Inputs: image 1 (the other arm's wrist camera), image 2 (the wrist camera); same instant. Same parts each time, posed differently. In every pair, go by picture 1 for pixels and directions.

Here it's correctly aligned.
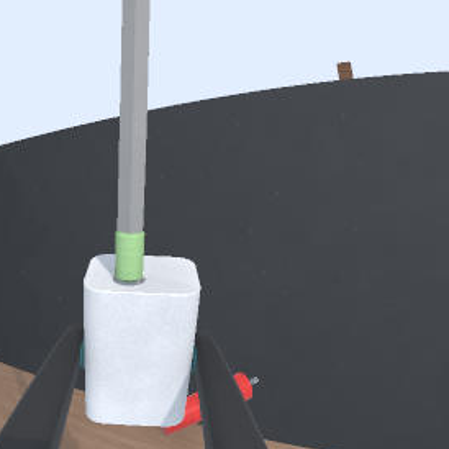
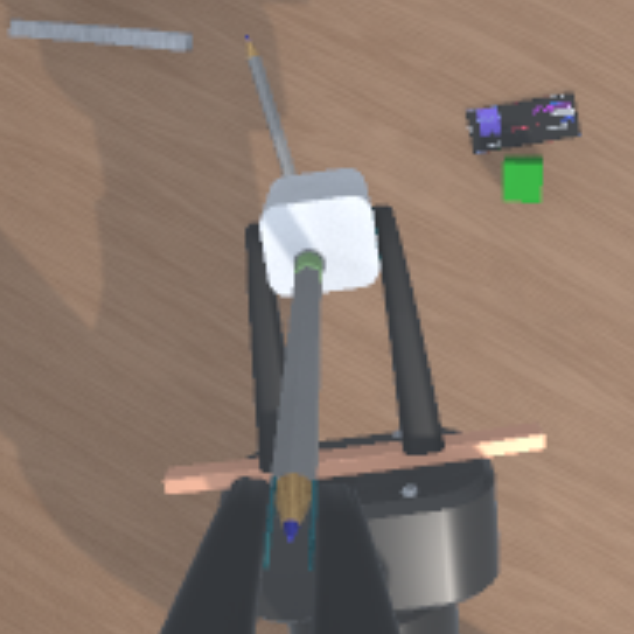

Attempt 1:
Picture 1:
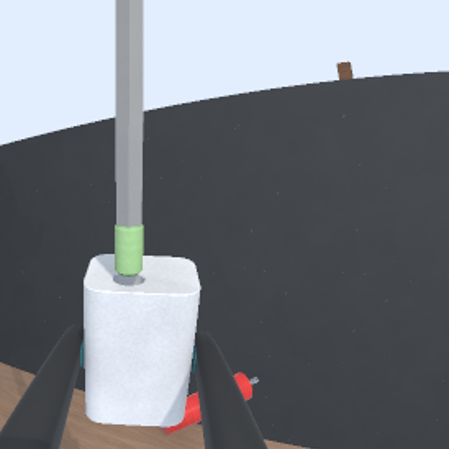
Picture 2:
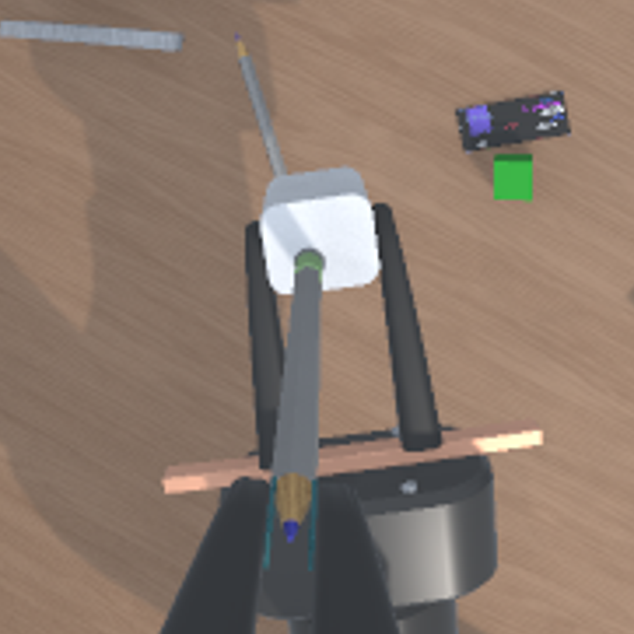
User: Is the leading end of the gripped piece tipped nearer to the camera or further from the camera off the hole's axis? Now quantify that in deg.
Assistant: 0°
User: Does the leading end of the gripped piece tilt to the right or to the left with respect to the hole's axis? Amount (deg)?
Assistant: Right, 1°
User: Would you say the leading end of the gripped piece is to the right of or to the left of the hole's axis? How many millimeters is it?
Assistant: Left, 0.1 mm
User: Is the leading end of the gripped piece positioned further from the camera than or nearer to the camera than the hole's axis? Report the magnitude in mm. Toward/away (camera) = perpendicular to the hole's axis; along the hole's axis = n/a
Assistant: 0.0 mm
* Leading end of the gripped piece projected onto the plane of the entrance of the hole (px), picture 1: (128, 278)

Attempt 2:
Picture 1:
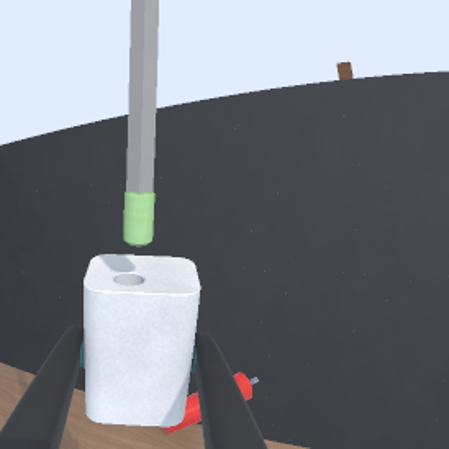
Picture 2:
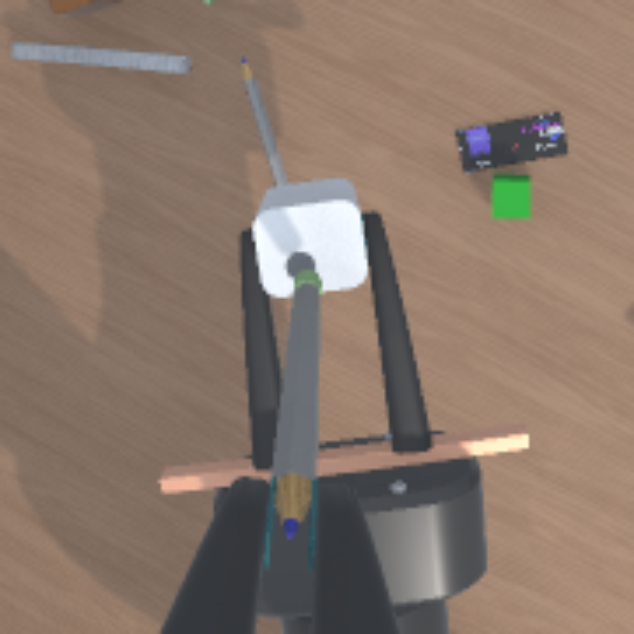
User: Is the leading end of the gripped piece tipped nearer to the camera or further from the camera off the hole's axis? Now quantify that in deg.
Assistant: 0°
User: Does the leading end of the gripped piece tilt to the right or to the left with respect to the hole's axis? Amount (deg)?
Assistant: 0°
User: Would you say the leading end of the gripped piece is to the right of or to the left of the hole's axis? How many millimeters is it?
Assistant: Right, 2.1 mm
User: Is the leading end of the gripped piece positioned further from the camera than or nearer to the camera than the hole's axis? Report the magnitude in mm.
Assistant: Nearer, 2.1 mm
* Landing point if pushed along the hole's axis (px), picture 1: (136, 282)

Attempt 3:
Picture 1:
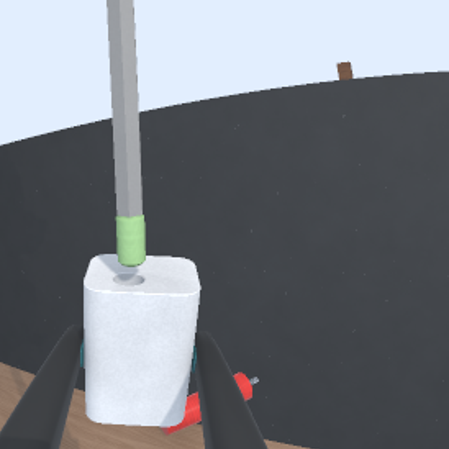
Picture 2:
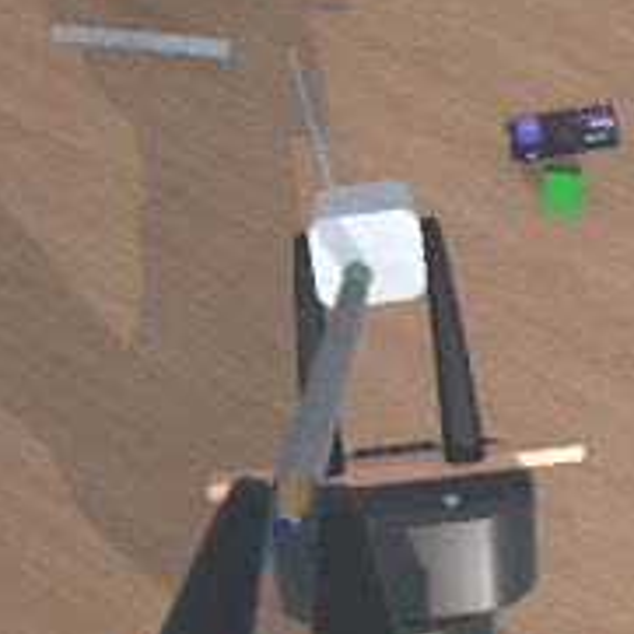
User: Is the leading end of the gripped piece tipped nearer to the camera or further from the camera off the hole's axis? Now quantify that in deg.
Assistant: Nearer, 2°
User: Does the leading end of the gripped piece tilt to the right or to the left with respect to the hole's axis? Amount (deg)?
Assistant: Right, 4°
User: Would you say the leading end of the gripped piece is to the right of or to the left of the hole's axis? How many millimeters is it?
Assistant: Right, 0.7 mm
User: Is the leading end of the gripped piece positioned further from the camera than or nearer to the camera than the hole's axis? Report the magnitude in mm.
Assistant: Further, 1.7 mm
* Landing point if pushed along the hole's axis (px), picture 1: (131, 276)

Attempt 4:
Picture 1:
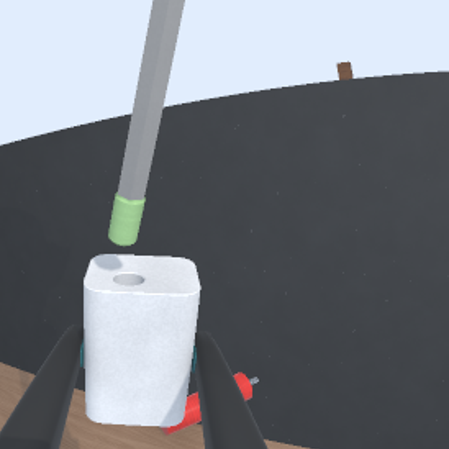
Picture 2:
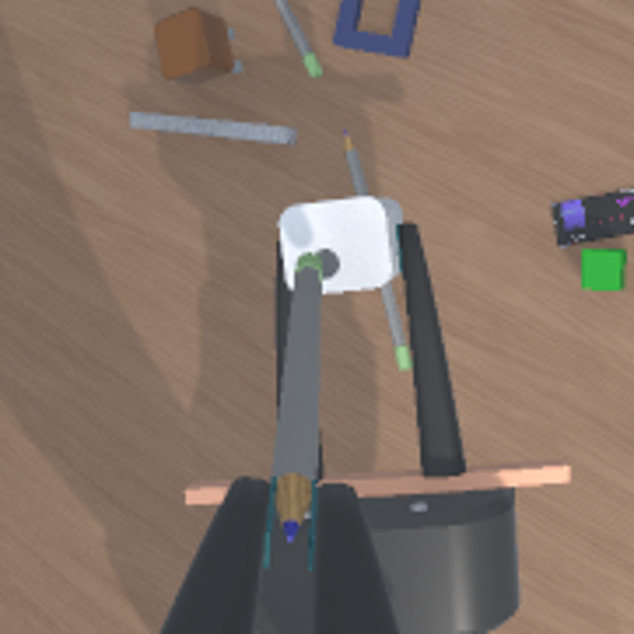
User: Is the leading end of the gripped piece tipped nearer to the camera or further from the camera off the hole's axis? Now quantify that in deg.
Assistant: Further, 13°
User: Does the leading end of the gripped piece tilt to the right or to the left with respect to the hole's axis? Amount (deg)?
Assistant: Left, 8°
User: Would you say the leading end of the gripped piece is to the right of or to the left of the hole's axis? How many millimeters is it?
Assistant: Left, 2.2 mm
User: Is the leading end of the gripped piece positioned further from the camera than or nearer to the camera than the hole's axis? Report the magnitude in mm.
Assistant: Further, 0.7 mm
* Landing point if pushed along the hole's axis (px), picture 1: (120, 277)

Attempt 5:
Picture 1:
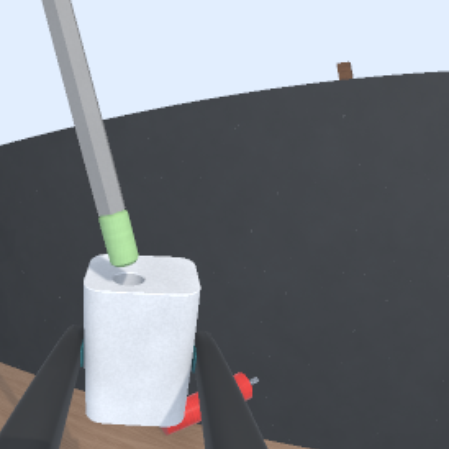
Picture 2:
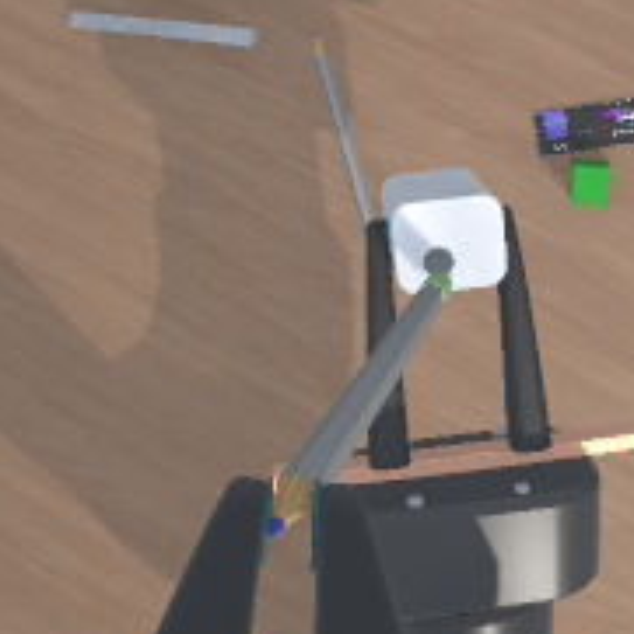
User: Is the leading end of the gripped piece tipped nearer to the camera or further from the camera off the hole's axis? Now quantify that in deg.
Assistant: Nearer, 4°
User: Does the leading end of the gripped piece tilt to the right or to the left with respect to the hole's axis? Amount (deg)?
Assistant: Right, 16°
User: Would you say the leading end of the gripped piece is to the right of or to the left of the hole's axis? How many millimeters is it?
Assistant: Left, 1.0 mm
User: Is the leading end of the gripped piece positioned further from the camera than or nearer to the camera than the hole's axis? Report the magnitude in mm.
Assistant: Nearer, 4.1 mm
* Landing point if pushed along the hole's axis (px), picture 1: (124, 284)
